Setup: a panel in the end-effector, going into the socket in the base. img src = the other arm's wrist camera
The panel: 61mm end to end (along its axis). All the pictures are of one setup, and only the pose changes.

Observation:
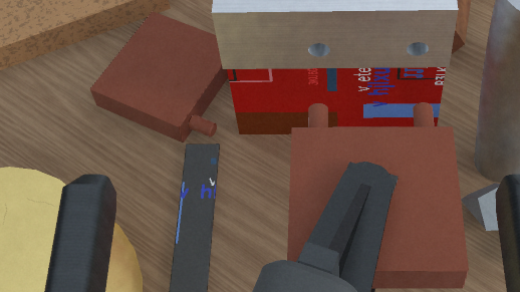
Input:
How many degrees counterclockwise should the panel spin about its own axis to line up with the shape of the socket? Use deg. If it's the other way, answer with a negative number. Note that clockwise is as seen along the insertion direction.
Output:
0
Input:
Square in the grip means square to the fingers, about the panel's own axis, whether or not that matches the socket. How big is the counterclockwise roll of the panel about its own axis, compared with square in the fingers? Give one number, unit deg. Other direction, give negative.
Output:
0
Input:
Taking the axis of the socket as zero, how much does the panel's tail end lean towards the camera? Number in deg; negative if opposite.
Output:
0
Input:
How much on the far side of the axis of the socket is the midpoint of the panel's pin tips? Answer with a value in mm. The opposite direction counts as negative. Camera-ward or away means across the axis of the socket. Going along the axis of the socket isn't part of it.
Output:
0.0

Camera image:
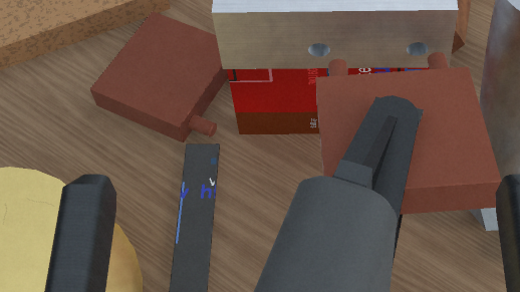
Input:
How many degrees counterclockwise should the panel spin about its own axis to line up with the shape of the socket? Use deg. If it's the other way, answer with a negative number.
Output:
0
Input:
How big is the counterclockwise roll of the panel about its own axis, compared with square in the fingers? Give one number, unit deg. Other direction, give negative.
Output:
0
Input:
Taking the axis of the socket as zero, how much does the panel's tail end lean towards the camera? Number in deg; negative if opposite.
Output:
8
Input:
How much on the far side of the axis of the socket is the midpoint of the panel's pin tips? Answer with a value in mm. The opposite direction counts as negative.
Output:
1.0

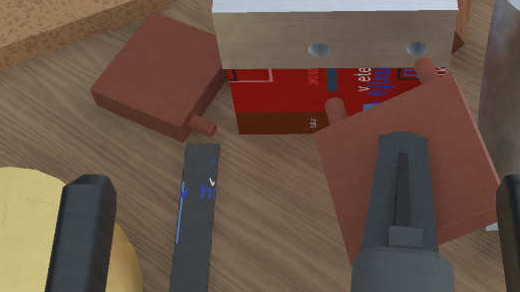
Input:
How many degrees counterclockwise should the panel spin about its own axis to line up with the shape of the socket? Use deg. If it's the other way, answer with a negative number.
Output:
-22
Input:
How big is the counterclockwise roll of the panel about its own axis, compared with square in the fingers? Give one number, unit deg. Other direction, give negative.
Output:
22
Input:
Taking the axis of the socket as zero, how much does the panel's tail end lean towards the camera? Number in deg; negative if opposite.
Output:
-4
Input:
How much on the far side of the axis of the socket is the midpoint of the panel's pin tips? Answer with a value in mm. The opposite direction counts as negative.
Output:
5.7

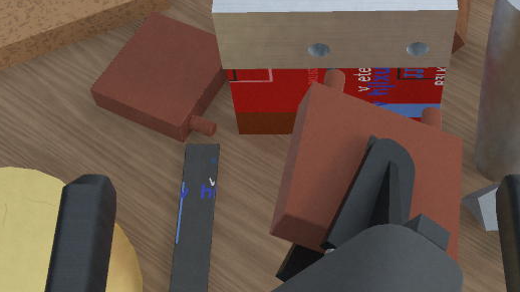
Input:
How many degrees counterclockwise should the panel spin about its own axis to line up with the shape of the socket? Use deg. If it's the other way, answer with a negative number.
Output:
23
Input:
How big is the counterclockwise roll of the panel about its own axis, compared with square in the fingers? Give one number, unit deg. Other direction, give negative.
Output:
11
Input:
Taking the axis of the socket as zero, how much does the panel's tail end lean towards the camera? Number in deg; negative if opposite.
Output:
7
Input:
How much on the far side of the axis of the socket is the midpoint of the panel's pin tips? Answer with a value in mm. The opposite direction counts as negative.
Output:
-7.3

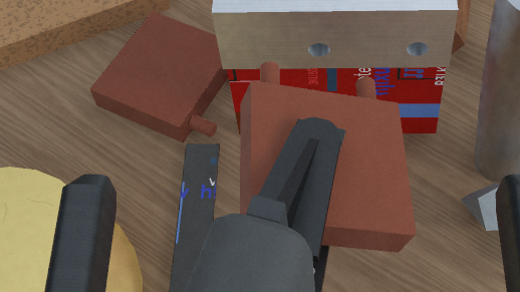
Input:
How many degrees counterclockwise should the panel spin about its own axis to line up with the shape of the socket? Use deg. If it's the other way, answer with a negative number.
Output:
20
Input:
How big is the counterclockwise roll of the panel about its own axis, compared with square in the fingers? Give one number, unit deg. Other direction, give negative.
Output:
-20
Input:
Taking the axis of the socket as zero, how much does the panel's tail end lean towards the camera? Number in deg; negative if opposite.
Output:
0
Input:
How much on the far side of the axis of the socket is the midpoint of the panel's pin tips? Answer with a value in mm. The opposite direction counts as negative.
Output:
-2.0

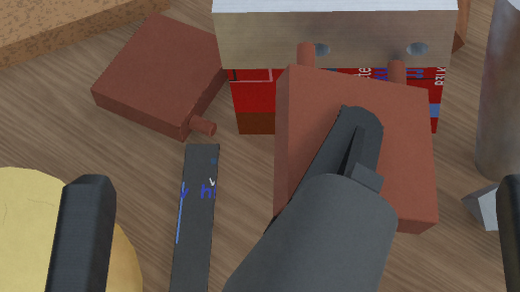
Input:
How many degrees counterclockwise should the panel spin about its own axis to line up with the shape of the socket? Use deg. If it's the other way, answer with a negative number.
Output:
24
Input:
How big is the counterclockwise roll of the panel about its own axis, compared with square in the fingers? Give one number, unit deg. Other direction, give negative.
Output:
0
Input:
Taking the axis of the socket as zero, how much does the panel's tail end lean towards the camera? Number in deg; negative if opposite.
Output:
-8

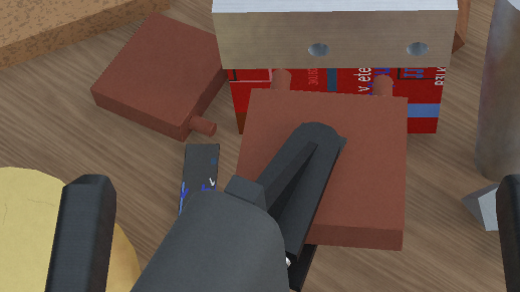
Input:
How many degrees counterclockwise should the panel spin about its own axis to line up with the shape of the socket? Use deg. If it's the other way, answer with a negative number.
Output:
0
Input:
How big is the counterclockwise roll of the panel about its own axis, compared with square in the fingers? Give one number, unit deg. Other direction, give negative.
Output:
0
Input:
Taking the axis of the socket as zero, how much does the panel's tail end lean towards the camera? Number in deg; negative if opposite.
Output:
3
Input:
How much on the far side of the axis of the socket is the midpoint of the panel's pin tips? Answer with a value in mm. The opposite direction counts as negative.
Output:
-1.8

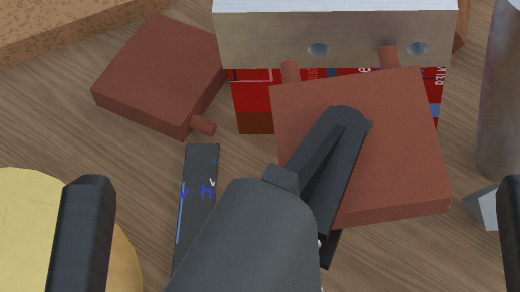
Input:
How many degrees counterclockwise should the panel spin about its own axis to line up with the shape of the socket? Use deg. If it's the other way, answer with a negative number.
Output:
0
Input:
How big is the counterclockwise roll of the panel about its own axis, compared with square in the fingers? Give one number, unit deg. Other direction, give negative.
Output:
0
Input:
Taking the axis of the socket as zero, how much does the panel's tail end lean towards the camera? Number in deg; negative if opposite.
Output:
-5
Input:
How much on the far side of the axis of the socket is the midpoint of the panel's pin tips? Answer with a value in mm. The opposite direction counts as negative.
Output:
-0.7
